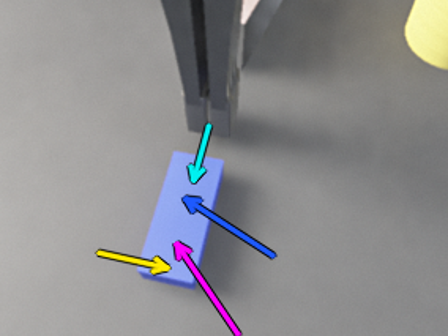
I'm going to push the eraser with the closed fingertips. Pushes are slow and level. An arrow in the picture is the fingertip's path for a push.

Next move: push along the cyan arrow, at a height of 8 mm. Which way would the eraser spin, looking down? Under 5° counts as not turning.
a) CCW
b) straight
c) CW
b
